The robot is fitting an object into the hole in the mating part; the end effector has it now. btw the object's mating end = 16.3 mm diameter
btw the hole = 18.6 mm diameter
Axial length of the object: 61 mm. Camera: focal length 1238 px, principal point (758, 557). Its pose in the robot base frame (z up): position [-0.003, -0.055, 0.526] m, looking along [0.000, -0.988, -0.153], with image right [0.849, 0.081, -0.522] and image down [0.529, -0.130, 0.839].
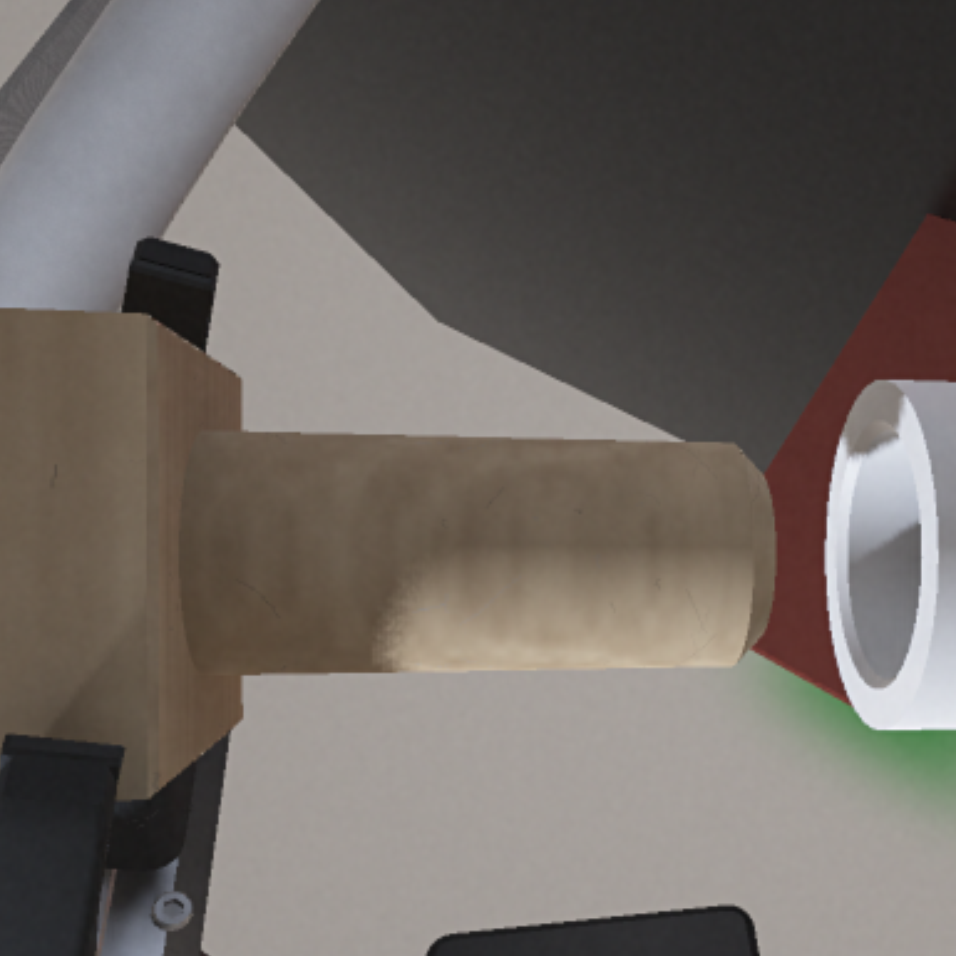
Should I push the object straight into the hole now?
Yes. It's lined up and straight, so push it straight in.

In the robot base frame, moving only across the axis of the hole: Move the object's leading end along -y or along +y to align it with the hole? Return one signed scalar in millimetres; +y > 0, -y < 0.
0.0

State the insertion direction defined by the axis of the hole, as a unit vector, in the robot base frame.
[0.83, -0.14, -0.54]

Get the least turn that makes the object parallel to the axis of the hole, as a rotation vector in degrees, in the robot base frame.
[0, 0, 0]

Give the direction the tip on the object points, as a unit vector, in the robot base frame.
[0.83, -0.14, -0.54]
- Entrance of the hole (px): (874, 554)
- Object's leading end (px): (756, 554)
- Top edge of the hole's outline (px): (874, 431)
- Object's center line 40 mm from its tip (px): (165, 552)
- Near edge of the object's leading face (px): (776, 554)
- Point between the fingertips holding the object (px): (127, 473)
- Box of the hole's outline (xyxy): [838, 430, 917, 679]
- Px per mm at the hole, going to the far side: 4.2
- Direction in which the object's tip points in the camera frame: [0.97, 0.00, 0.23]
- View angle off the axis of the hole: 72 deg

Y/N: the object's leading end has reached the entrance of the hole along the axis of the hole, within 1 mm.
No
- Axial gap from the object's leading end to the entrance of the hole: 9.1 mm
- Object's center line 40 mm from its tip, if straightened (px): (165, 552)
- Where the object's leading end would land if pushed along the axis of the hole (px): (874, 554)
